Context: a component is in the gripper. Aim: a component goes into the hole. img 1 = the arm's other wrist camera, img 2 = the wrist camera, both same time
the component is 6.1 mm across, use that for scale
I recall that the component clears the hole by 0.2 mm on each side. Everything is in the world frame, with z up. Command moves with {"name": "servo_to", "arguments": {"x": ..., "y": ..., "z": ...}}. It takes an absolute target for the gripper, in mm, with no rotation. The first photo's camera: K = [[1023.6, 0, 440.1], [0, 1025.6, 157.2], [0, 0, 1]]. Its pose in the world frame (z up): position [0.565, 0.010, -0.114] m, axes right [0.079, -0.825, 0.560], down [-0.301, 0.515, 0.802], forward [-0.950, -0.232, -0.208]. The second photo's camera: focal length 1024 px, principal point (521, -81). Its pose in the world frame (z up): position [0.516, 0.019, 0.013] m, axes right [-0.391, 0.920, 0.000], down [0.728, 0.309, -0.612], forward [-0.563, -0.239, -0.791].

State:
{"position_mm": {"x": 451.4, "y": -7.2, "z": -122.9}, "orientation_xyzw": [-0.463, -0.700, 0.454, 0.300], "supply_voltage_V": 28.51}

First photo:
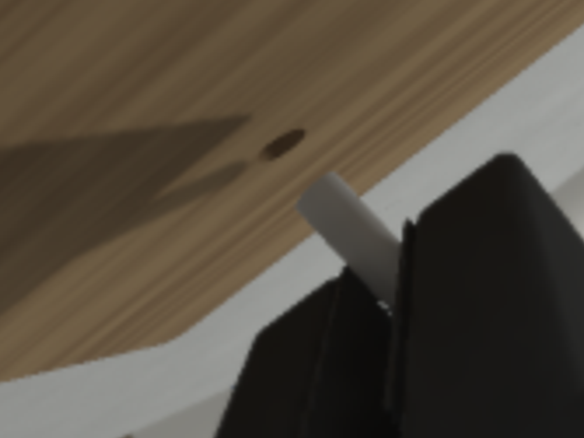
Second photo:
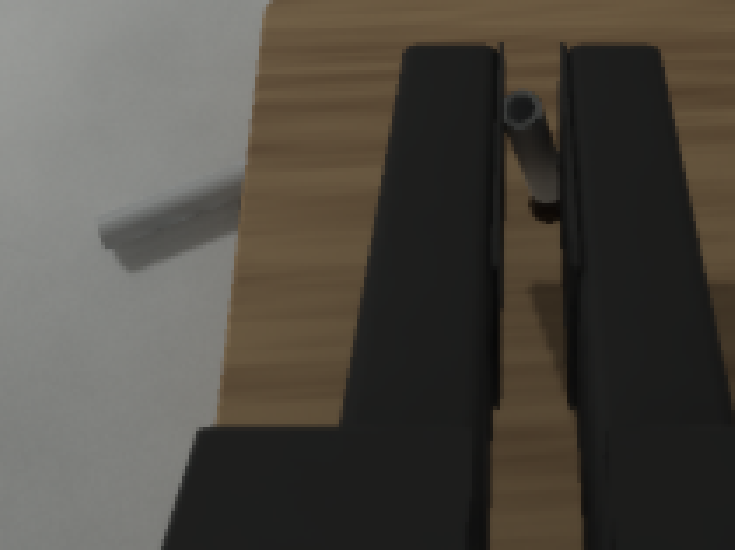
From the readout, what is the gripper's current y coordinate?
-7.2 mm
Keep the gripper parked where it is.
{"name": "servo_to", "arguments": {"x": 451.4, "y": -7.2, "z": -122.9}}
